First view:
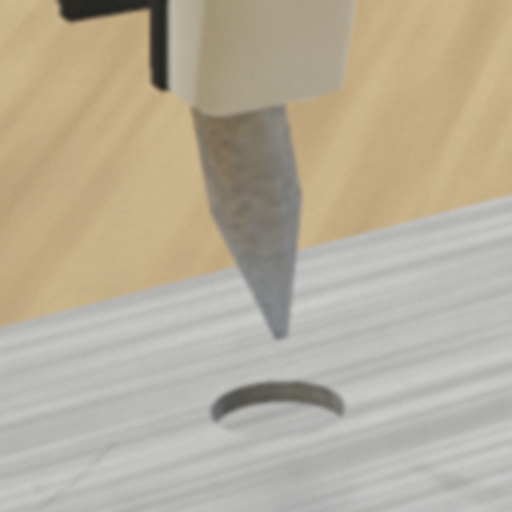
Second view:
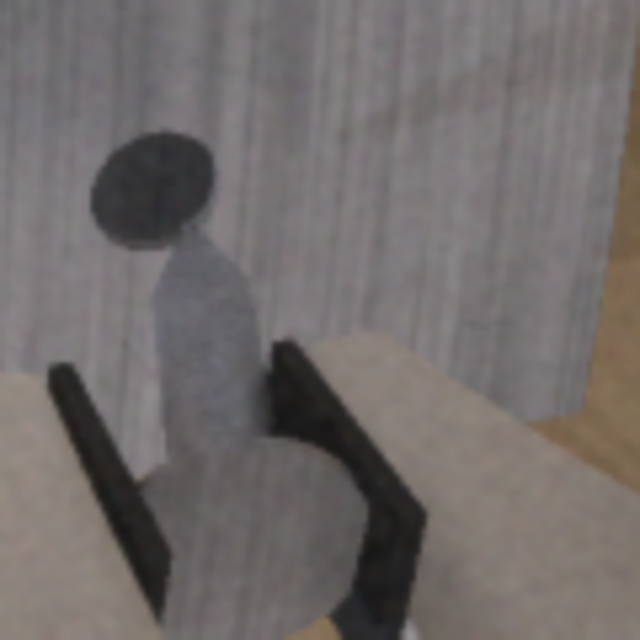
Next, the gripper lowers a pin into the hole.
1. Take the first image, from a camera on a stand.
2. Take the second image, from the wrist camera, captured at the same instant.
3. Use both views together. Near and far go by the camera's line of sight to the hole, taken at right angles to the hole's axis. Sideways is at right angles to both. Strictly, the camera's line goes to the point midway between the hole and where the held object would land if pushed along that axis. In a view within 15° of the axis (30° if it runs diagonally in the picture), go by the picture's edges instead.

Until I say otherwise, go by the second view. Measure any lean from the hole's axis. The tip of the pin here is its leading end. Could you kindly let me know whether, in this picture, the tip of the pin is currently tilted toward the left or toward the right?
The tip is tilted toward the right.
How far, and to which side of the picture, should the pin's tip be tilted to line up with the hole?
10° to the left
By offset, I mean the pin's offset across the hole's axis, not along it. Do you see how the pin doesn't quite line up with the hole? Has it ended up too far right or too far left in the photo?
It's ended up too far right.
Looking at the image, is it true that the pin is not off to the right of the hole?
No
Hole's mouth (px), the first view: (278, 408)
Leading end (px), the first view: (281, 337)
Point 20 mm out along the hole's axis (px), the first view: (262, 114)
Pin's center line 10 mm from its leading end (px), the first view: (252, 186)
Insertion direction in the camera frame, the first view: [-0.02, 0.88, 0.47]
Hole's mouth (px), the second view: (156, 192)
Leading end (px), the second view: (189, 226)
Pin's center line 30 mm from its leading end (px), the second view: (234, 523)
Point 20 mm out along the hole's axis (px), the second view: (238, 342)
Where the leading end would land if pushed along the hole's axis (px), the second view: (169, 191)
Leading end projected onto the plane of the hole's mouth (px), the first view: (285, 413)
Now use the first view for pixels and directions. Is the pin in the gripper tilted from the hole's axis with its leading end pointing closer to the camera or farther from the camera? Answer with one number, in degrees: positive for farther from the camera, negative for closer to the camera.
-6
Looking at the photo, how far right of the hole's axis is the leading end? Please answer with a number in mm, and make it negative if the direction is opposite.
0.4
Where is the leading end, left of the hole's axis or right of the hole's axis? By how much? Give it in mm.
Right, 0.4 mm
